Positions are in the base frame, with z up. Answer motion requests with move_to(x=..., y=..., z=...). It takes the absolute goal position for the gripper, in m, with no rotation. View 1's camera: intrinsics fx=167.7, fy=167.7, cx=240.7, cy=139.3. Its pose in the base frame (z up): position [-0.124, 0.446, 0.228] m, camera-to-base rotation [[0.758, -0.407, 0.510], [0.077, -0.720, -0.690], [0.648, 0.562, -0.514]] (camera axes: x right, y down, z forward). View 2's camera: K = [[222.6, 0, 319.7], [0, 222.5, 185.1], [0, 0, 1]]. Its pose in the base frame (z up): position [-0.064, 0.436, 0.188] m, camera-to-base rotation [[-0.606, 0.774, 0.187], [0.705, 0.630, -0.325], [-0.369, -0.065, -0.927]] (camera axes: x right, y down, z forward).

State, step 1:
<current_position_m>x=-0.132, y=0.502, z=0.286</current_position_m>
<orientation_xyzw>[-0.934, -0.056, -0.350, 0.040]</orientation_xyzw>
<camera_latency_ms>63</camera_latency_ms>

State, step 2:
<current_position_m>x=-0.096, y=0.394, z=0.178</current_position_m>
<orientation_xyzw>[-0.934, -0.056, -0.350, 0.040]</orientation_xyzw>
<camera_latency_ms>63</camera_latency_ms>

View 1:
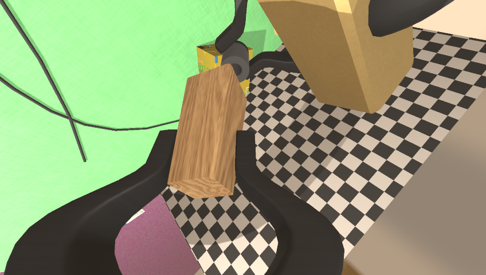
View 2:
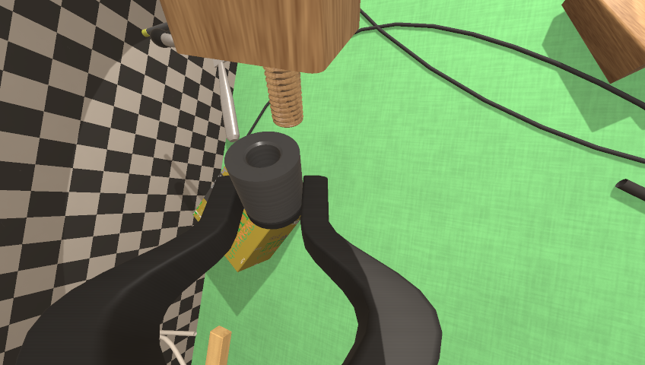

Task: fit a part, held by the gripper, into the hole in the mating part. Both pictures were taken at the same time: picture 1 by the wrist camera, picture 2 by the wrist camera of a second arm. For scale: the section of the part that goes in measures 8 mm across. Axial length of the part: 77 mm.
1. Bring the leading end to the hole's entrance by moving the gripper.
move_to(x=-0.085, y=0.393, z=0.178)
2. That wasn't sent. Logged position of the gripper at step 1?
x=-0.132, y=0.502, z=0.286
